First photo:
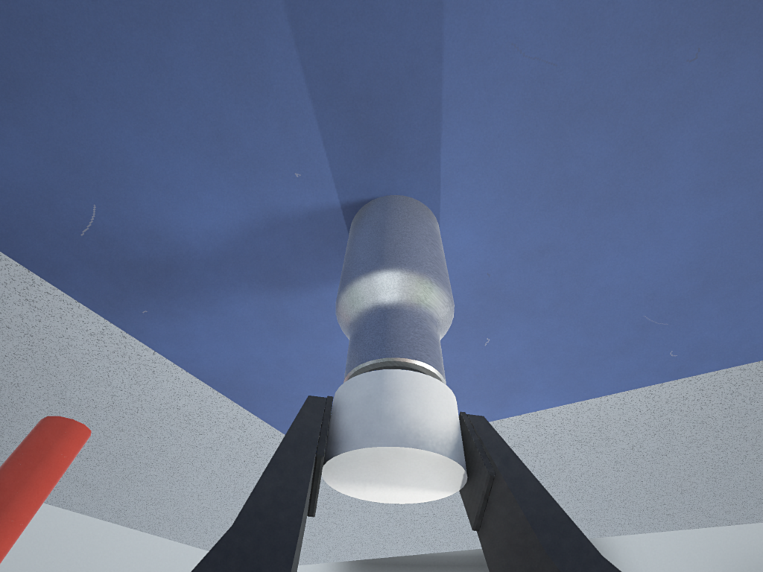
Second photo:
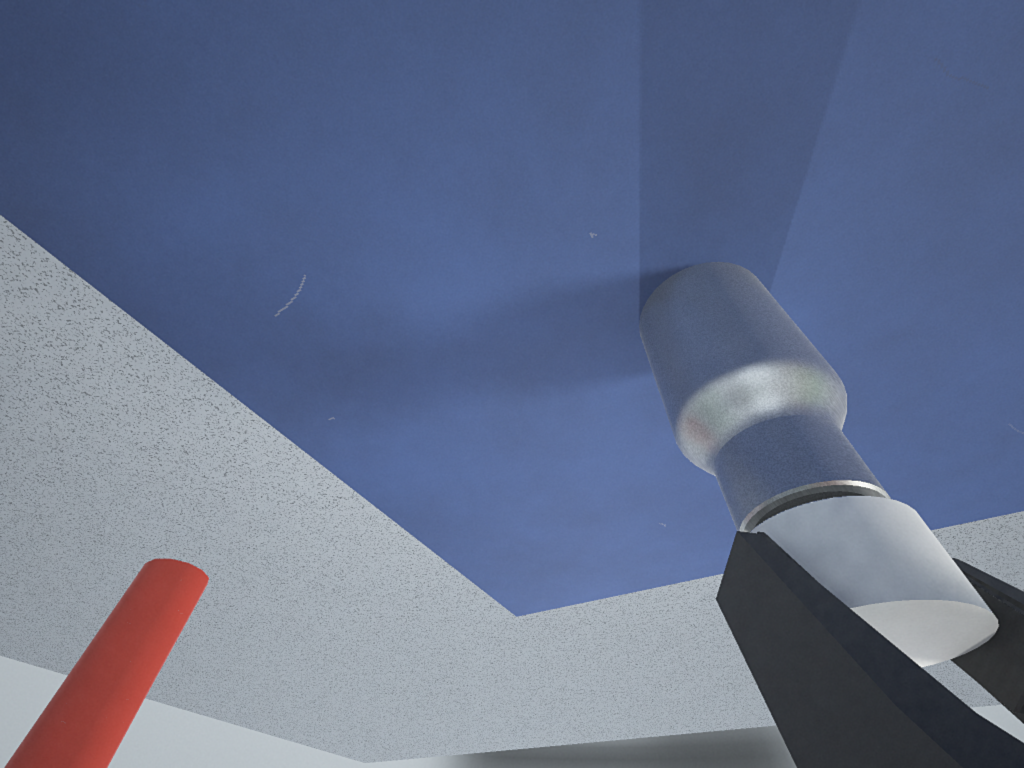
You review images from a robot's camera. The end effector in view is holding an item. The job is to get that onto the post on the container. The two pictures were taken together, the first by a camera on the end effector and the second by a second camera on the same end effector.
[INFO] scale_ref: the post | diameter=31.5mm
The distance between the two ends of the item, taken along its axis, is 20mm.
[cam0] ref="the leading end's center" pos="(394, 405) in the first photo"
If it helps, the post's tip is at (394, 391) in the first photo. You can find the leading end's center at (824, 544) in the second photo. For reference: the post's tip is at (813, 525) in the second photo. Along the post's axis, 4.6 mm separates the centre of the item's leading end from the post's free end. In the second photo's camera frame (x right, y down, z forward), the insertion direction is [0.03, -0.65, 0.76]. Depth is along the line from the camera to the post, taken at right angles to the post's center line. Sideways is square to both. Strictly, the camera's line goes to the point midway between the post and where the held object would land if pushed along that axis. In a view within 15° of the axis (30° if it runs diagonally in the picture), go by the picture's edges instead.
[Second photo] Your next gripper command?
It's lined up and straight, so slide it straight on.
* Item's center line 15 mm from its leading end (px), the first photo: (393, 458)
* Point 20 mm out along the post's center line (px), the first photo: (394, 460)
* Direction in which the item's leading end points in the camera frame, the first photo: [0.04, -0.65, 0.76]
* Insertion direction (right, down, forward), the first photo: [0.03, -0.65, 0.76]
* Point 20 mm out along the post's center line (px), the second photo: (864, 617)
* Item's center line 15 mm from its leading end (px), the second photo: (862, 615)
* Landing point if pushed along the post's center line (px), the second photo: (813, 525)
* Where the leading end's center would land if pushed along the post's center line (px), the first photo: (394, 391)
